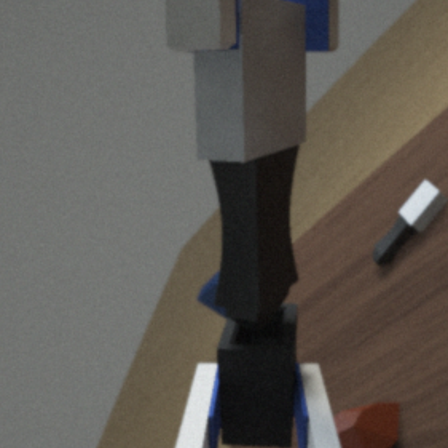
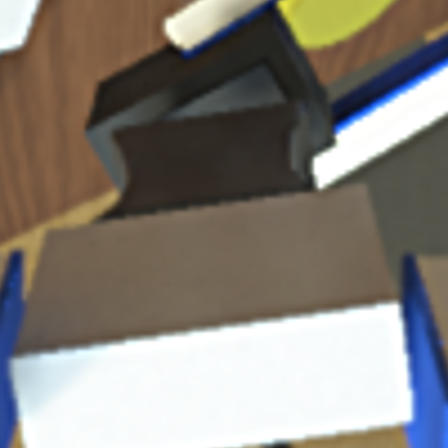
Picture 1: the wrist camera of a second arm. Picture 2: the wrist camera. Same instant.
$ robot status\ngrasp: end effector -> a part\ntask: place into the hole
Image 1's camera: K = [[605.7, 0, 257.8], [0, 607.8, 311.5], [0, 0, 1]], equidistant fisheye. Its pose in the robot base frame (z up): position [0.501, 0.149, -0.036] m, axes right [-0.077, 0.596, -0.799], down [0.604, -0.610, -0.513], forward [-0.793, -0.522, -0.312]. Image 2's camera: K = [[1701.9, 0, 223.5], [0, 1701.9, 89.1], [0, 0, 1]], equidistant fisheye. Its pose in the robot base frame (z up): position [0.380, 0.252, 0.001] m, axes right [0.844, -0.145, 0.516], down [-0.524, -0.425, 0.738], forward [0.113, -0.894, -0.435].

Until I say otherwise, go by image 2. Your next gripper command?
Roll the part 20 degrees counterclockwise, as seen from its tail end. Then push it straight in.
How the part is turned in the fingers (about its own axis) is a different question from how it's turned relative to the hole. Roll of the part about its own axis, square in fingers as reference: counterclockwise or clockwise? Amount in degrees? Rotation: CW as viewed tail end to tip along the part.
9 degrees counterclockwise
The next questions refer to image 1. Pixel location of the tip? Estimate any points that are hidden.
(258, 324)
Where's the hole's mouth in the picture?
(260, 324)
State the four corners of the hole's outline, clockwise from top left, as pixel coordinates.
(243, 307), (283, 308), (278, 344), (233, 342)
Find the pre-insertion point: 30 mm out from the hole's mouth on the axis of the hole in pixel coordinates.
(258, 188)
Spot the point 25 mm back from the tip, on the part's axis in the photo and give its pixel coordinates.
(257, 211)
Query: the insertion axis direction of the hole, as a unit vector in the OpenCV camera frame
[0.01, 0.92, 0.40]
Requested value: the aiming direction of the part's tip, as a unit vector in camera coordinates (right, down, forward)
[0.01, 0.92, 0.40]
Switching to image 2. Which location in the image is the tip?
(214, 141)
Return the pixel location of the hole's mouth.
(212, 139)
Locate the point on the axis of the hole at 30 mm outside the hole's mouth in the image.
(210, 226)
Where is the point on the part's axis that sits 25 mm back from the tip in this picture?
(213, 211)
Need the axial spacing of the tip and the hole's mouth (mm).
0.2
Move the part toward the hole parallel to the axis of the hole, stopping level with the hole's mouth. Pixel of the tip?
(214, 140)
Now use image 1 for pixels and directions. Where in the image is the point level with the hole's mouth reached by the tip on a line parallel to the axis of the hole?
(258, 324)
